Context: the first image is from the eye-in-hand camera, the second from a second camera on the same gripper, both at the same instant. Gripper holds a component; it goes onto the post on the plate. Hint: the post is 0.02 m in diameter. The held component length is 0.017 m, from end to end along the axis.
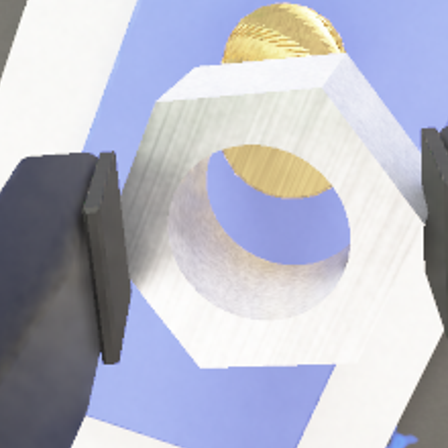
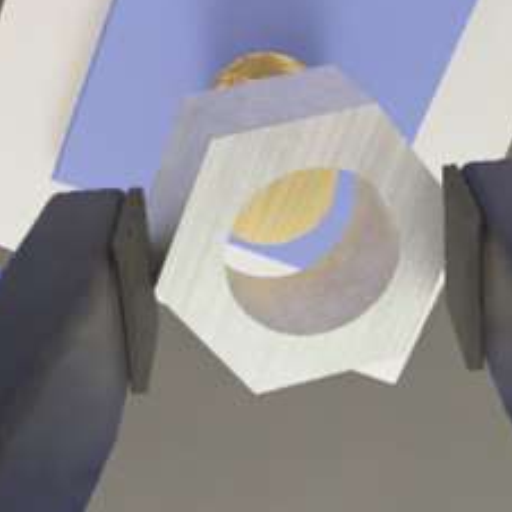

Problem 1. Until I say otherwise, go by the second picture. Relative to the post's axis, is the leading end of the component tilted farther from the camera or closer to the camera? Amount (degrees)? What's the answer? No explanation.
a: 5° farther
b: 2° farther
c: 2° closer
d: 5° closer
c
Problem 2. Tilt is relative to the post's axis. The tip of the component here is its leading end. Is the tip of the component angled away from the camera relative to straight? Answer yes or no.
no
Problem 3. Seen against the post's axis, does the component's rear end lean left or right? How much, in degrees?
14° right
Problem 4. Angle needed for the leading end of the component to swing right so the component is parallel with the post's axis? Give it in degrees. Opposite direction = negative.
+14
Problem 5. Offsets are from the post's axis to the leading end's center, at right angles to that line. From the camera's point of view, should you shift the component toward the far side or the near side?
The far side
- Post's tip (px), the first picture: (292, 133)
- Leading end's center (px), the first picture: (288, 186)
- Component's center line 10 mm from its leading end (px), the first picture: (271, 213)
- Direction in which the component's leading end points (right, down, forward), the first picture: [0.23, -0.33, 0.92]
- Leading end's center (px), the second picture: (277, 200)
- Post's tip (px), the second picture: (267, 180)
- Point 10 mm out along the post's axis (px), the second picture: (267, 205)
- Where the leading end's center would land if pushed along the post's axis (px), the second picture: (275, 165)
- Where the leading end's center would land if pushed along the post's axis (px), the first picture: (284, 148)
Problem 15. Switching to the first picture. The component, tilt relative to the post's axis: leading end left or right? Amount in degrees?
13° right
